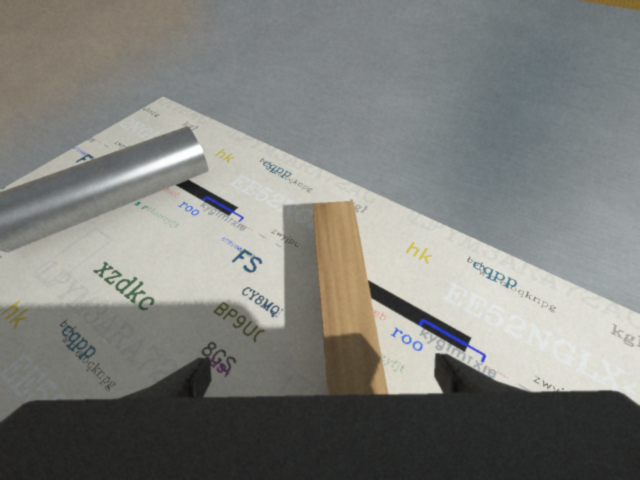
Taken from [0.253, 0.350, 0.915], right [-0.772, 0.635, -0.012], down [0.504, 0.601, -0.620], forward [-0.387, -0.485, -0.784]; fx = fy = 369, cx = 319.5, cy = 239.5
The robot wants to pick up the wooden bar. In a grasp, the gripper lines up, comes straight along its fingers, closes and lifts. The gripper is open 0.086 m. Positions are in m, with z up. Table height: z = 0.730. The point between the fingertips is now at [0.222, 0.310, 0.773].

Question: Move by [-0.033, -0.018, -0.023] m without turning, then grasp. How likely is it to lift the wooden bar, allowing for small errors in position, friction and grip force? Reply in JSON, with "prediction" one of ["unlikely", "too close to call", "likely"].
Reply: {"prediction": "too close to call"}

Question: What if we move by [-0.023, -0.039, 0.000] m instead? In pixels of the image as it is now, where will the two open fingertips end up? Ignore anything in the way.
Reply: [213, 272] and [399, 268]

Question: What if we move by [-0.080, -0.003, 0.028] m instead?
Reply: [362, 215] and [569, 211]

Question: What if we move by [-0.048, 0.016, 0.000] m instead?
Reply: [332, 323] and [538, 320]

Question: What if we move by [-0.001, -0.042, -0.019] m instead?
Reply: [179, 313] and [357, 310]
